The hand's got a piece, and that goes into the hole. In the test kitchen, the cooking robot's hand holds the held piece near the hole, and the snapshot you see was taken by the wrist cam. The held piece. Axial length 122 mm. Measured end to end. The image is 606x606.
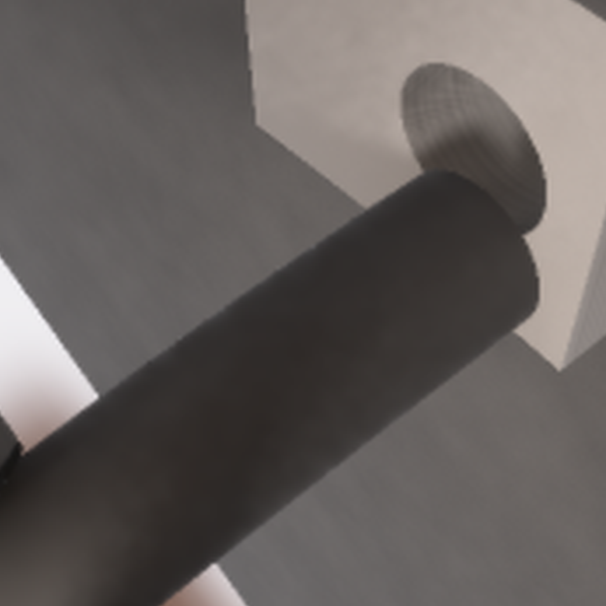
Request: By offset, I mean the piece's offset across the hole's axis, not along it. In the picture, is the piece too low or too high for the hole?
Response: It's too low in the picture.

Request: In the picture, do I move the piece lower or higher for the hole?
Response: Move it higher in the picture.

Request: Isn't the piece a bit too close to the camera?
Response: No

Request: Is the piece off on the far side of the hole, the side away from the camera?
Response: Yes

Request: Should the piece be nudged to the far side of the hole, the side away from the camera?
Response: No
